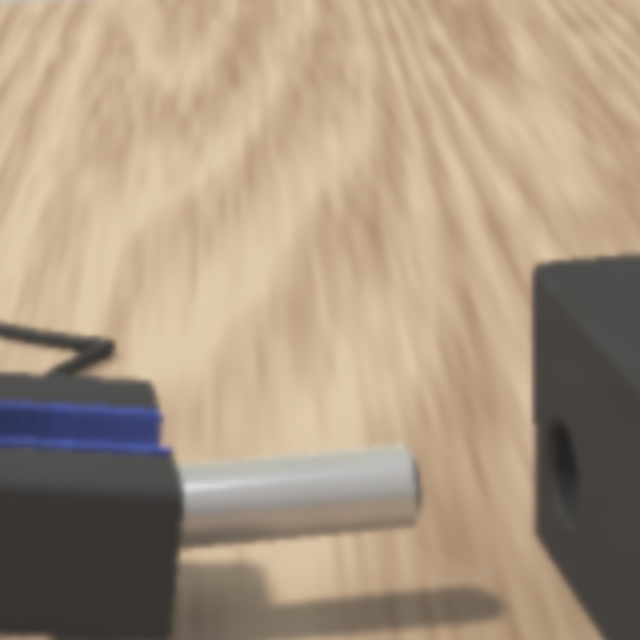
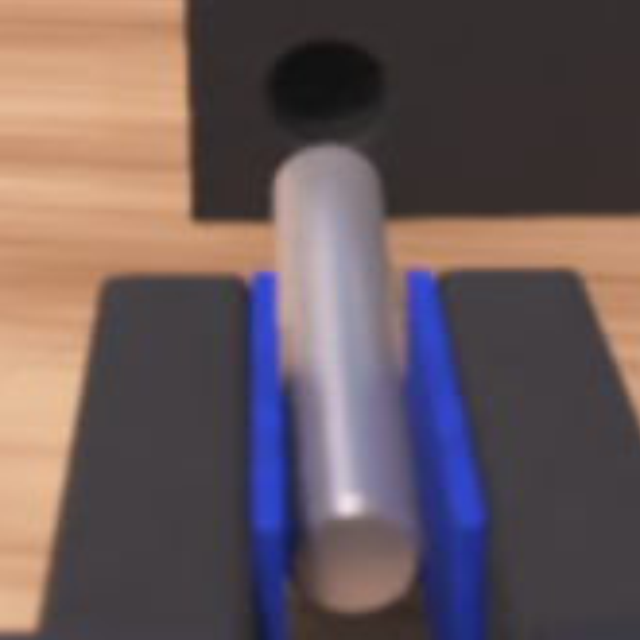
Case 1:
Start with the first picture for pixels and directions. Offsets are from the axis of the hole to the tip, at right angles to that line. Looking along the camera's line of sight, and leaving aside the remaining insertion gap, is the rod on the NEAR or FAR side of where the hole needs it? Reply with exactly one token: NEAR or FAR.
FAR
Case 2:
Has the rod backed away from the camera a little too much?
Yes
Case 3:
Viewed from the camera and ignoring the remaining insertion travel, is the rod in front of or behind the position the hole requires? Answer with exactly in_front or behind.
behind
